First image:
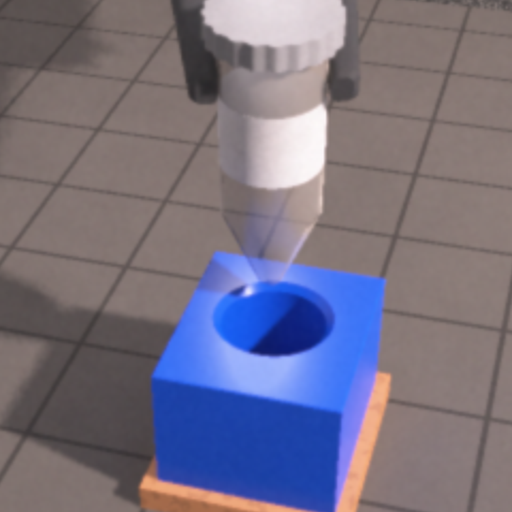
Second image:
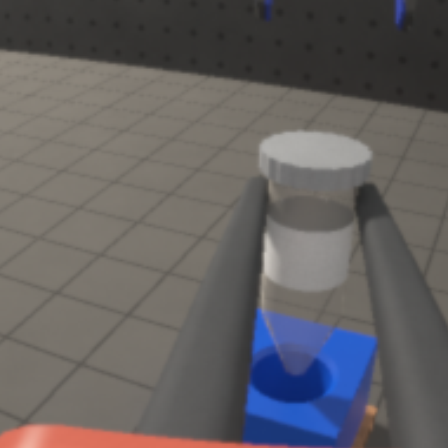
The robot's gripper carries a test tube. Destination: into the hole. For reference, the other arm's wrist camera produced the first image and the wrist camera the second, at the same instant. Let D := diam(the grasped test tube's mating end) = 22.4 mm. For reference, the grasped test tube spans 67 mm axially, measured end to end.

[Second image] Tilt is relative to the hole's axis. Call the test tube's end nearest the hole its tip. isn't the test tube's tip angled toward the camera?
yes
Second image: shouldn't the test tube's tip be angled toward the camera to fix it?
no
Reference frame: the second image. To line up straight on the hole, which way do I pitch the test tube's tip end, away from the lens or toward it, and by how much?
Away from the lens, 3°
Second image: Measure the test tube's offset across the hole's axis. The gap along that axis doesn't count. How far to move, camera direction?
7 mm away from the camera.
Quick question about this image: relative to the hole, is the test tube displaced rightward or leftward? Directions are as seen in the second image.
It's displaced rightward.
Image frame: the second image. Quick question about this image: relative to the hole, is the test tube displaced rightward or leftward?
It's displaced rightward.
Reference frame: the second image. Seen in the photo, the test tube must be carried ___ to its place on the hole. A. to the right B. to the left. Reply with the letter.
B
